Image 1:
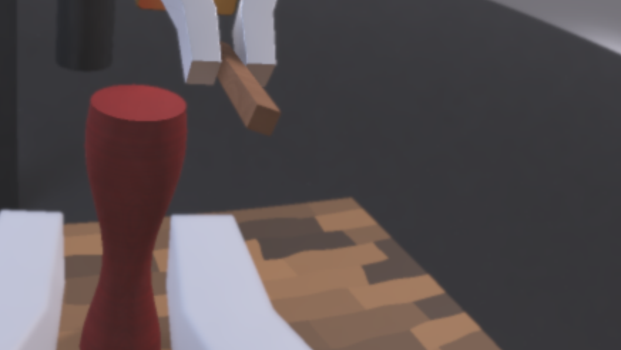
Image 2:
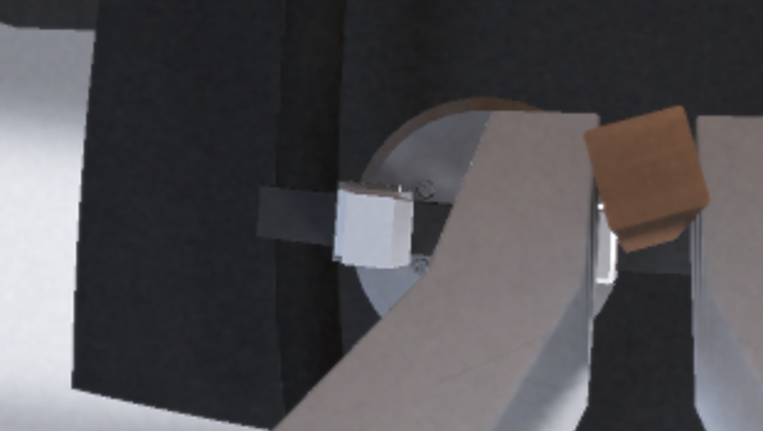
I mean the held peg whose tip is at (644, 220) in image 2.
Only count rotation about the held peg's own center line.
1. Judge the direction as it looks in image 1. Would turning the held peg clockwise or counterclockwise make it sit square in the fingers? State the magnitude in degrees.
17° counterclockwise
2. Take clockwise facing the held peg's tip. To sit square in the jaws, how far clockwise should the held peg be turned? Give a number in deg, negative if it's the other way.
-17
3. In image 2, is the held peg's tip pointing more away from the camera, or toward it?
Away
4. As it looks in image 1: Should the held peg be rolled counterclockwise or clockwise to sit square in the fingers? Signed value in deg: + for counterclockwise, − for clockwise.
17
